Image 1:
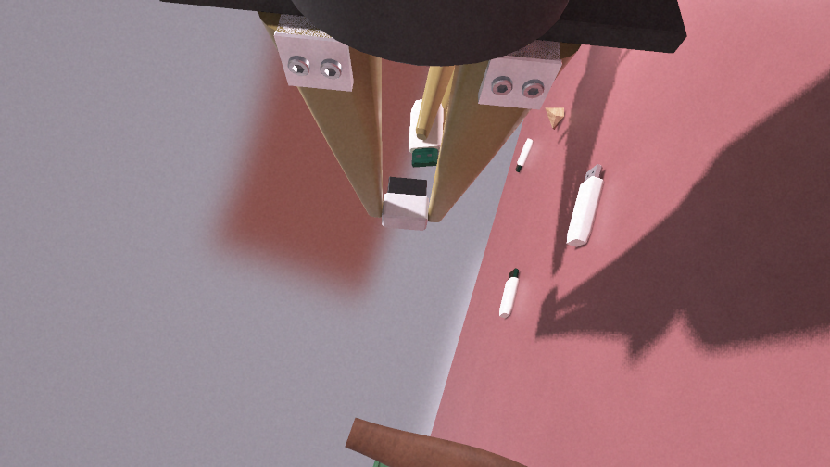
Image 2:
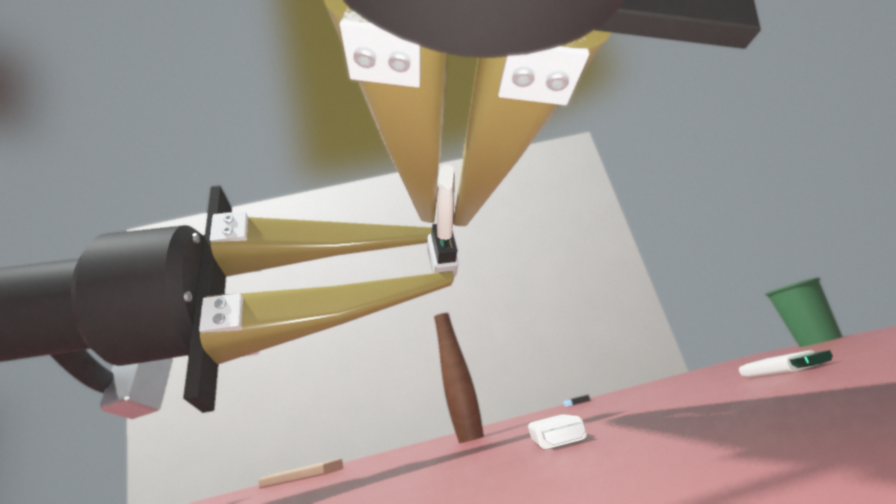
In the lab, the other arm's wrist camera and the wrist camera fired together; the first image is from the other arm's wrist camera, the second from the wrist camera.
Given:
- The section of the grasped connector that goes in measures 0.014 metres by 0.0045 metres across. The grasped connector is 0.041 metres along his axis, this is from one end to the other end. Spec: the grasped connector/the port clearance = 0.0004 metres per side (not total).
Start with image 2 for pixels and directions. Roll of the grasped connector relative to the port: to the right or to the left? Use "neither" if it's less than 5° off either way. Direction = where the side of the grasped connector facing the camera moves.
Left

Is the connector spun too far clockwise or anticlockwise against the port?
clockwise

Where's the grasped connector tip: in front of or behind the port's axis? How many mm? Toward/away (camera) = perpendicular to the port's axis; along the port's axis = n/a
In front, 8.3 mm

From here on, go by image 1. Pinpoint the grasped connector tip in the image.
[424, 164]

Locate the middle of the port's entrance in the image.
[407, 183]

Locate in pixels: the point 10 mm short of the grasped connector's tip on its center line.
[425, 148]

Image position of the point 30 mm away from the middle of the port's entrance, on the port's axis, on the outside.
[411, 138]

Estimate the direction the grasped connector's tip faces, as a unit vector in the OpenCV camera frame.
[-0.05, 0.93, -0.37]

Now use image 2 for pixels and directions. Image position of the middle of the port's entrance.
[444, 237]

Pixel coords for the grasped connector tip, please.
[445, 236]

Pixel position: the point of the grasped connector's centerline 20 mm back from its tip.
[445, 209]

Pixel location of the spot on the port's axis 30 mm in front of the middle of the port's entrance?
[449, 199]

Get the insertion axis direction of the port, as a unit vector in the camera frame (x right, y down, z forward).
[-0.08, 0.58, 0.81]

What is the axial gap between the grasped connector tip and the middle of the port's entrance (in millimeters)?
11.5 mm

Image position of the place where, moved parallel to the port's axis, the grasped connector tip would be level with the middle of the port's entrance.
[443, 249]

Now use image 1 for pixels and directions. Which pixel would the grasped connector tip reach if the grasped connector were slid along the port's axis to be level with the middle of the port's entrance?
[423, 182]
